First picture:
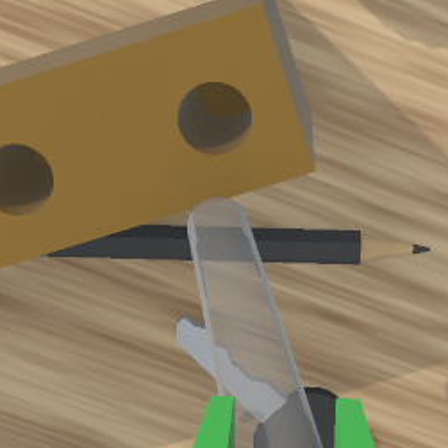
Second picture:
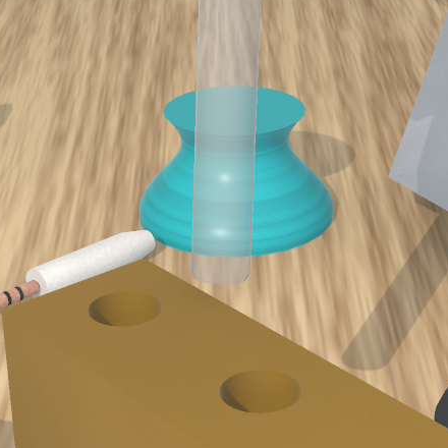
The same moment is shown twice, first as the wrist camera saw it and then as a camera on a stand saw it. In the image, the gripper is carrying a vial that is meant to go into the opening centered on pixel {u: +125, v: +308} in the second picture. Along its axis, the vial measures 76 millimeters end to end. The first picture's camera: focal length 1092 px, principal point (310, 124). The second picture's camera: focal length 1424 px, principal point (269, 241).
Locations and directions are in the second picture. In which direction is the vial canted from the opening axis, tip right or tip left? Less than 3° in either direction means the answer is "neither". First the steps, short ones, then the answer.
Tip at (220, 277)
30 mm back along its center line: (226, 99)
If it were straight, that would be at (216, 109)
The difference has a component of 11.7 px right
At about 6.22 px/mm, that's 11.7 / 6.22 = 1.9 mm
Its tail end leans asin(1.9 / 30) = 4° that way, so its tip points left
Final answer: Left

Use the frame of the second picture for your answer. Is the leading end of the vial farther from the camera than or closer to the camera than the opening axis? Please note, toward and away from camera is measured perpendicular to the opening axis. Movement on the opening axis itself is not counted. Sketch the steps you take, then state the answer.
Tip at (220, 277), opening at (125, 308)
Gap along the axis ≈ 2.0 mm
Pushed straight in, it lands at (220, 288)
Its miss has a component of 16.2 px farther from the camera
Scale that way ≈ 2.81 px/mm
Offset = 16.2 / 2.81 = 5.8 mm
Final answer: Farther

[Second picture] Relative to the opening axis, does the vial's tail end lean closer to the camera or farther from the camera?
Farther
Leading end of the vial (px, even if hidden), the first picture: (216, 223)
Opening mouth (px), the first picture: (214, 118)
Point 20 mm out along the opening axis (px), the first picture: (204, 143)
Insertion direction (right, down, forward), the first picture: [-0.01, -0.19, 0.98]
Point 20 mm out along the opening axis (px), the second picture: (118, 197)
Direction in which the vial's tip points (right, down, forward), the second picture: [-0.04, 0.97, 0.24]
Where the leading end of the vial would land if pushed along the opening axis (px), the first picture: (217, 219)

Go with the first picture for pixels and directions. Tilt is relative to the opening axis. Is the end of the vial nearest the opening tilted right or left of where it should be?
left

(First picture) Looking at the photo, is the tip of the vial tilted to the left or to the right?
To the left.
